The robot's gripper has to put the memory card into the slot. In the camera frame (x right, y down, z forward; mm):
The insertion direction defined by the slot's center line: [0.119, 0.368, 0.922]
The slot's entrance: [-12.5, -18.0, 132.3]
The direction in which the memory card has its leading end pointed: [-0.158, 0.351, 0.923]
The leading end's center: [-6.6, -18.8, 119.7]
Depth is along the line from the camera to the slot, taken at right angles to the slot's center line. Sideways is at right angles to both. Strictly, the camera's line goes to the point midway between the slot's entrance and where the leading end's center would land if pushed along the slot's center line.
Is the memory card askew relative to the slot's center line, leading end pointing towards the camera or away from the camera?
away
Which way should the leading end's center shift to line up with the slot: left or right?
left
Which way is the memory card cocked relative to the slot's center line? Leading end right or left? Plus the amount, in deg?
14.7 degrees left
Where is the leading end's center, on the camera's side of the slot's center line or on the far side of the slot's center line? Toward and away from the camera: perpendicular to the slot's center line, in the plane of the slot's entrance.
camera's side
